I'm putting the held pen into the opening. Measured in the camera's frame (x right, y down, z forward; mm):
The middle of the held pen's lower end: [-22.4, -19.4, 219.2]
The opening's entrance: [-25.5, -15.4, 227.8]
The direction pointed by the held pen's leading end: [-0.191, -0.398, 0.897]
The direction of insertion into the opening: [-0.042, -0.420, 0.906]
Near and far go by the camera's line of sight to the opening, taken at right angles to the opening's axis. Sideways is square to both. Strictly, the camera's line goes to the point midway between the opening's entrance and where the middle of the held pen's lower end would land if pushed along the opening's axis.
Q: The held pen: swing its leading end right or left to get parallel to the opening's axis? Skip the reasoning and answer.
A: right
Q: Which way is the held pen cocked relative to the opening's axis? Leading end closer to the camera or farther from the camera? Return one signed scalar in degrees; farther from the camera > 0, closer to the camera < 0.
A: +3
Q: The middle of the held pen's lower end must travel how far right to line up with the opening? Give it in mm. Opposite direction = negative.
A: -1
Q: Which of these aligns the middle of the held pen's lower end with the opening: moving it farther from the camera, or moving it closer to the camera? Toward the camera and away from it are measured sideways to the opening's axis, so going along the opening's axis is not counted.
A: farther
